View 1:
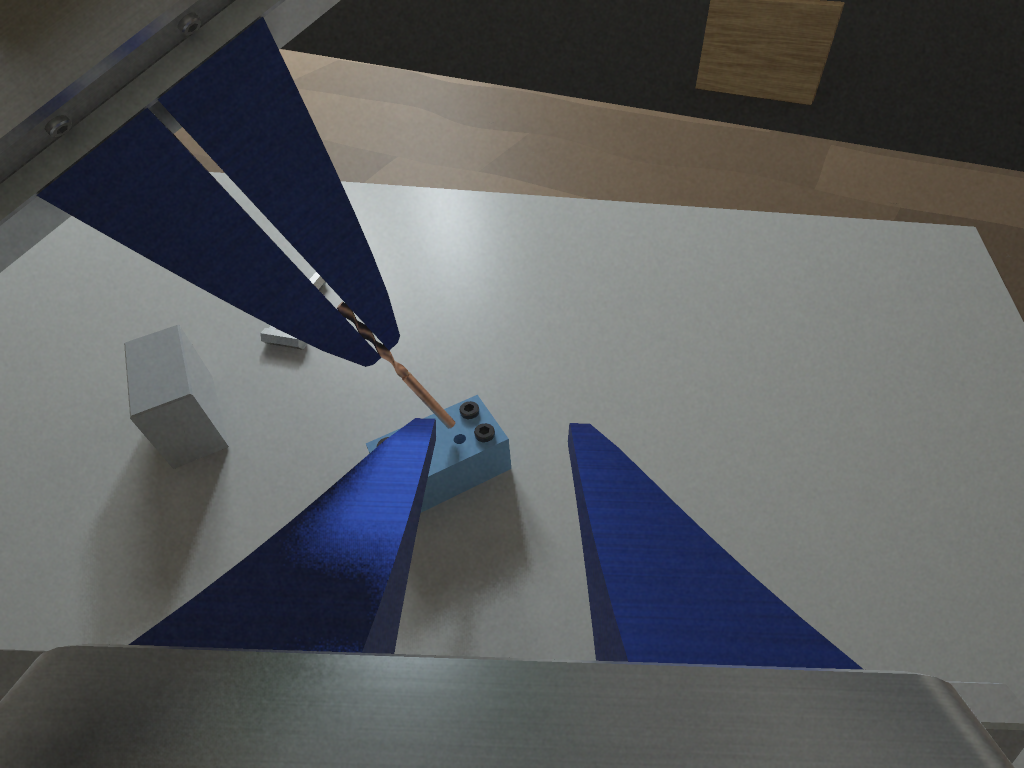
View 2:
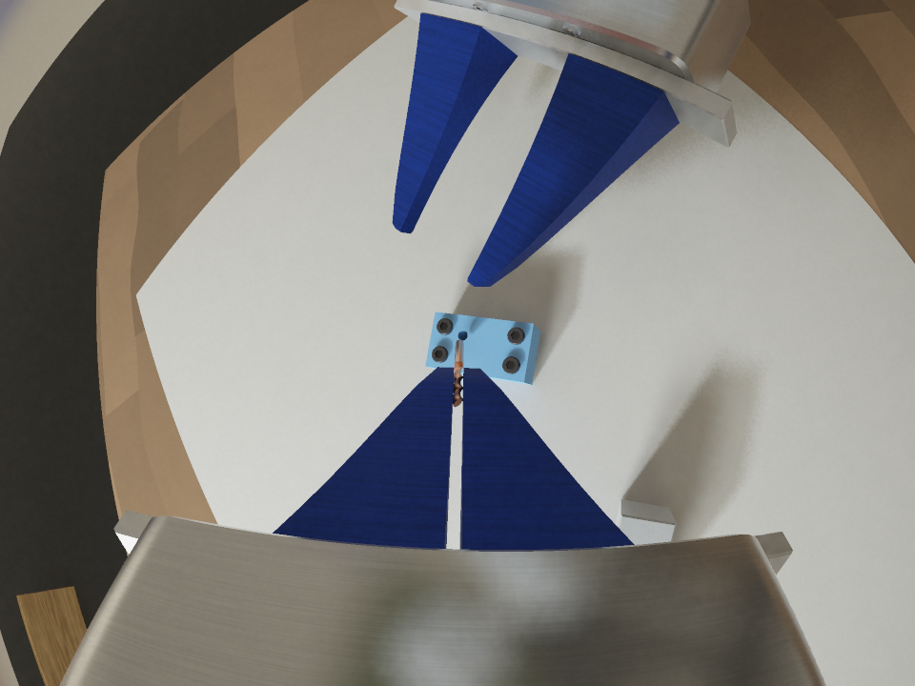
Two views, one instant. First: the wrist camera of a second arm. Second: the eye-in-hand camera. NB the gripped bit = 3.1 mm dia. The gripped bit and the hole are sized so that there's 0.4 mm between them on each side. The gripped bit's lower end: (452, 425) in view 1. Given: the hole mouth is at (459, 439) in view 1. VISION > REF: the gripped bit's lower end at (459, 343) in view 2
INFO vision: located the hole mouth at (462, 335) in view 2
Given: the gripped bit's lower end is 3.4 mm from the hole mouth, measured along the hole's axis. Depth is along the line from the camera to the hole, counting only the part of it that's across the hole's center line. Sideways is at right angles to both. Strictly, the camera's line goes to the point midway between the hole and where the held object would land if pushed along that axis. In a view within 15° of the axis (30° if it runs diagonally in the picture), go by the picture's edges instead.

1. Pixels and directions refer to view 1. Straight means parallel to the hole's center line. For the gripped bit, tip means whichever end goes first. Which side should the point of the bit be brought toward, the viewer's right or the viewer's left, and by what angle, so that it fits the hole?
The viewer's left, 27°

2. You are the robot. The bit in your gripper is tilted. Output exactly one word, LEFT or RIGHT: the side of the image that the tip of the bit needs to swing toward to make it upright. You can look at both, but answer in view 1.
LEFT

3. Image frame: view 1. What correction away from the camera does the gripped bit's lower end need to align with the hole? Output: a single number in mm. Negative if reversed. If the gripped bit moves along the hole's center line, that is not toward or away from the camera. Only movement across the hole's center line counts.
-3.1

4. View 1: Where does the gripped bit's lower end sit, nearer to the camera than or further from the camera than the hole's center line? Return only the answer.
Further

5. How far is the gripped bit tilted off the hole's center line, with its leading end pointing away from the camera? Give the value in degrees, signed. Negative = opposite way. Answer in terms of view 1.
-19

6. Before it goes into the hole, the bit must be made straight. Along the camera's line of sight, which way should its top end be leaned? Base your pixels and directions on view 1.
Toward the camera

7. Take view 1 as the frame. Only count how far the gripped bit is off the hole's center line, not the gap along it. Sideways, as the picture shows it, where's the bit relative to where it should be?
Too far left

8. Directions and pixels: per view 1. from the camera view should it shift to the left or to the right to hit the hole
to the right
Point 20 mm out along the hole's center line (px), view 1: (451, 395)
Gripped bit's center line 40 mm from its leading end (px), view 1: (363, 330)
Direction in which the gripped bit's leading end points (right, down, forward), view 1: [0.57, 0.68, 0.46]
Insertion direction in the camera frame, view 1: [0.07, 0.68, 0.73]
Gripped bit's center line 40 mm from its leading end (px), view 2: (458, 388)
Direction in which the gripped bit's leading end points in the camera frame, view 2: [0.01, -0.33, 0.94]
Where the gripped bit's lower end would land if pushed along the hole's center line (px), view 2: (462, 344)
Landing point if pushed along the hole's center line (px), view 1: (453, 432)

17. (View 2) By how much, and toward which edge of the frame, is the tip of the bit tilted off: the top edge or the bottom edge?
17° toward the top edge

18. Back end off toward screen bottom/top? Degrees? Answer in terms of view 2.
Toward screen bottom, 17°

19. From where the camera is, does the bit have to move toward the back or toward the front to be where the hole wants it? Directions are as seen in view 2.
back

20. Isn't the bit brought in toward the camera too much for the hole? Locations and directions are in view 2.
Yes
